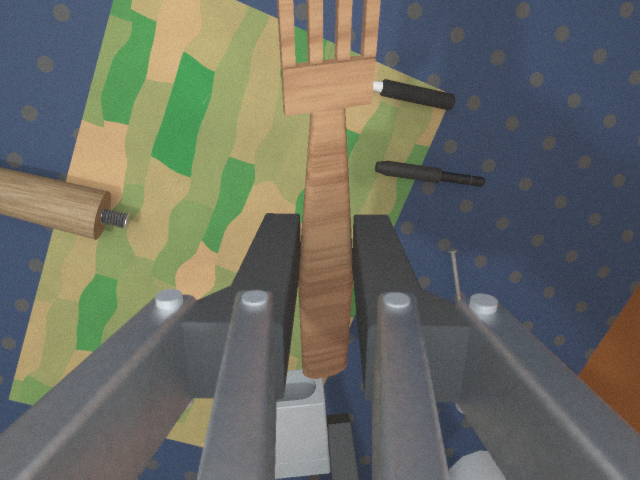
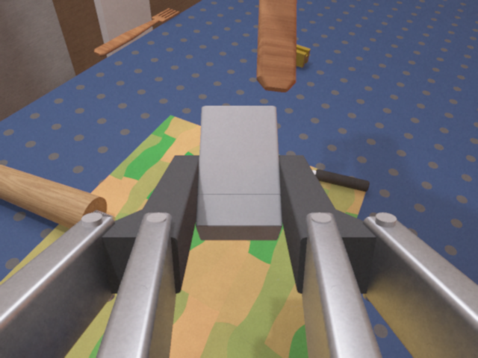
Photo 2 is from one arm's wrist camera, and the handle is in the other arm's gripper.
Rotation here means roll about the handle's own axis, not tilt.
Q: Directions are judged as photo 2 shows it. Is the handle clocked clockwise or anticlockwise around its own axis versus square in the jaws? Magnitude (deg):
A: 16 degrees clockwise
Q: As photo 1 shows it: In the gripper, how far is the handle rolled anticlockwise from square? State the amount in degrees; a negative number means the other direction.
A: 16
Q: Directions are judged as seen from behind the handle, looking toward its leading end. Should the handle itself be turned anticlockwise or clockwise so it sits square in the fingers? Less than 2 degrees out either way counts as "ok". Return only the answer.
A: Clockwise
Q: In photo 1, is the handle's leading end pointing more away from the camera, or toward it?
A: Away
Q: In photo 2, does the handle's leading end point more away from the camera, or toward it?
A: Toward
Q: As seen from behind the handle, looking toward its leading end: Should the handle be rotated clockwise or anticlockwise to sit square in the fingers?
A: Clockwise
